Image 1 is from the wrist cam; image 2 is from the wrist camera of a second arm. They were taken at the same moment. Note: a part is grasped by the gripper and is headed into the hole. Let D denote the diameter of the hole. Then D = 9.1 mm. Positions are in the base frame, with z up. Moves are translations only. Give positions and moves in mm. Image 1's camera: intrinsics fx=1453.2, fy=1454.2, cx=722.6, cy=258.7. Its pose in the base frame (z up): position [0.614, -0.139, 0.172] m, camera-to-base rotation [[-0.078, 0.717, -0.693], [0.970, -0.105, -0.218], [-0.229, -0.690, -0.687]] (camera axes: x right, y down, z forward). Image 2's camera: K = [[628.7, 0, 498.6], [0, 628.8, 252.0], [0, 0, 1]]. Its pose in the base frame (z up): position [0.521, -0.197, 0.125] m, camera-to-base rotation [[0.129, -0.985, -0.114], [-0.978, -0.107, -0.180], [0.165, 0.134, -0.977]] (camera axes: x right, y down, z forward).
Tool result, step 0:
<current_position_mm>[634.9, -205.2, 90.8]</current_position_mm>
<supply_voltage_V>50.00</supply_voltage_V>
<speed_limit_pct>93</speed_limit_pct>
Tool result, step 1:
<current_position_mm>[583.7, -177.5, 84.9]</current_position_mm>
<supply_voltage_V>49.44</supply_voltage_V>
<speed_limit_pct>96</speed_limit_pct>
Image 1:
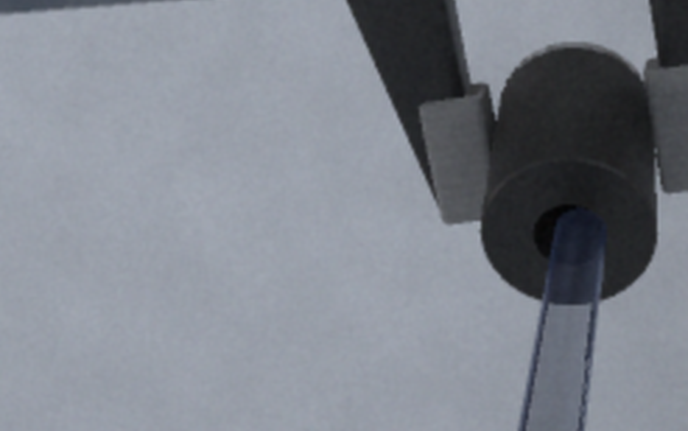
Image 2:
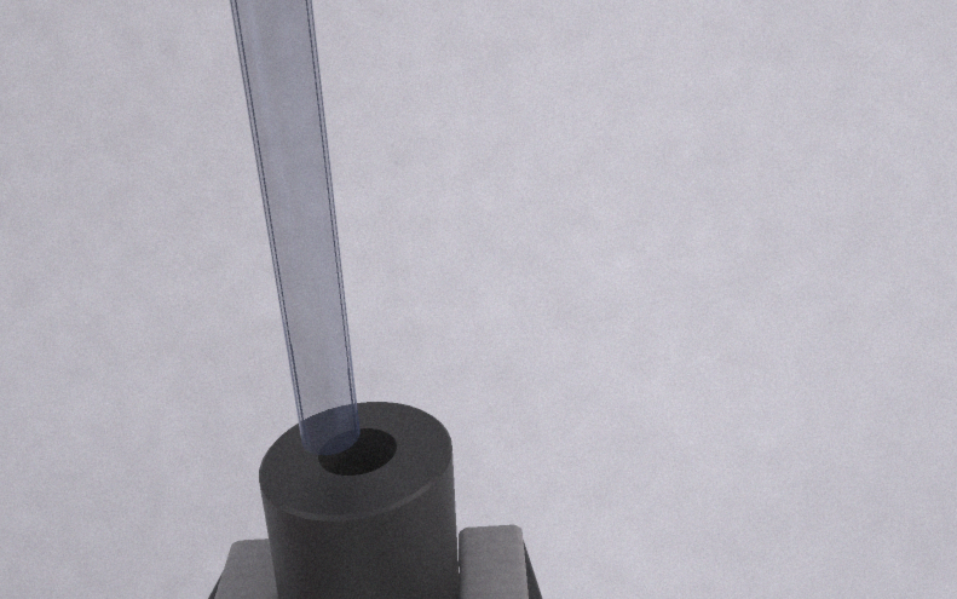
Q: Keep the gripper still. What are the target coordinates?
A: [583.7, -177.5, 84.9]

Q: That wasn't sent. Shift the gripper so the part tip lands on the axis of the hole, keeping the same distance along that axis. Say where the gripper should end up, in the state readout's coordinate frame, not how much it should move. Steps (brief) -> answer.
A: Now at [583.7, -177.5, 84.9]
Move by [0.9, -2.4, -2.5]
x: 583.7 + 0.9 = 584.6
y: -177.5 - 2.4 = -179.9
z: 84.9 - 2.5 = 82.4
So: [584.6, -179.9, 82.4]
